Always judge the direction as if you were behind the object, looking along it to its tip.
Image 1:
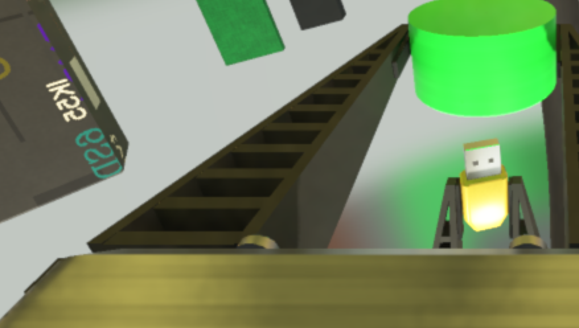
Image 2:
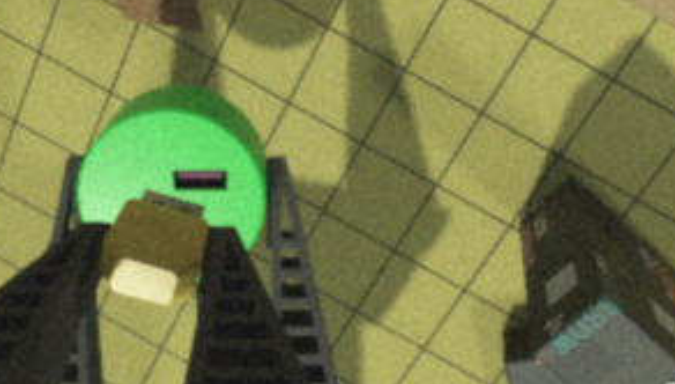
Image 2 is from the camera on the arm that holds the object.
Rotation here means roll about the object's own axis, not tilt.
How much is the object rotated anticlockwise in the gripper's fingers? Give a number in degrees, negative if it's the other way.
-15
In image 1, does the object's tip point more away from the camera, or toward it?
toward
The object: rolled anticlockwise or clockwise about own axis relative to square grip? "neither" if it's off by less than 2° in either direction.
clockwise
